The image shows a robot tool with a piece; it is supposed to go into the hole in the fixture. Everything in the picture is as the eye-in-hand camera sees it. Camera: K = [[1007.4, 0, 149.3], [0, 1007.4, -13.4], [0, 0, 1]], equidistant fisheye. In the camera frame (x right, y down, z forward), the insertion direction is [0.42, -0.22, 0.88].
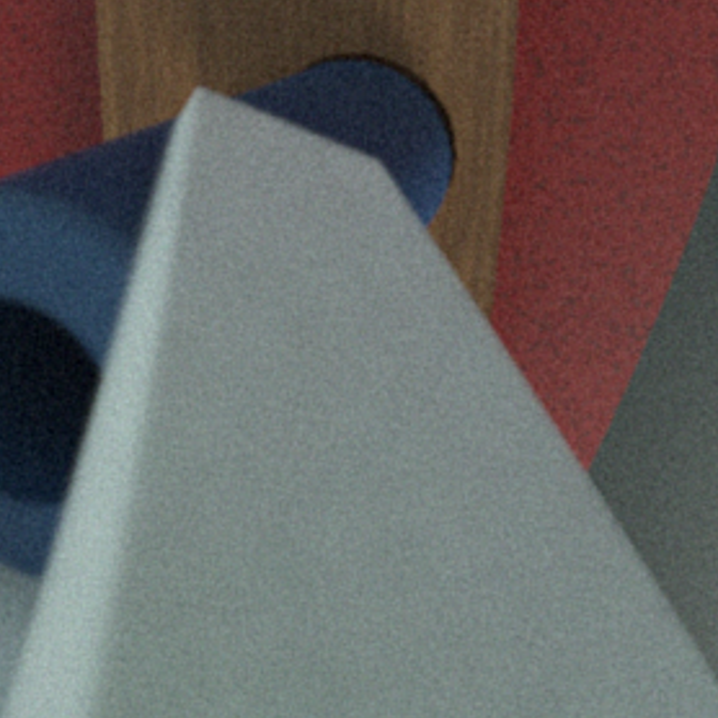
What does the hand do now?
Tilt the piece's back end 11° toward the bottom of the picture, pivoting on its tip. Then push it straight in.
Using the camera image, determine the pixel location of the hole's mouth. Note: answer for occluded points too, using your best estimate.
[358, 147]
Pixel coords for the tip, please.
[350, 160]
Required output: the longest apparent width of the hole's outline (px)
196 px
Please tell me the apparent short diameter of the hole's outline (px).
178 px
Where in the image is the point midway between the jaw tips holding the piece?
[163, 298]
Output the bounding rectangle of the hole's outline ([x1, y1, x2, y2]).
[265, 52, 456, 236]
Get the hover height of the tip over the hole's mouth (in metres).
0.0066 m
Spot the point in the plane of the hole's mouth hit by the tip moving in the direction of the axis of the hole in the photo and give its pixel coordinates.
[358, 147]
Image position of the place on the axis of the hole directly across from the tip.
[350, 160]
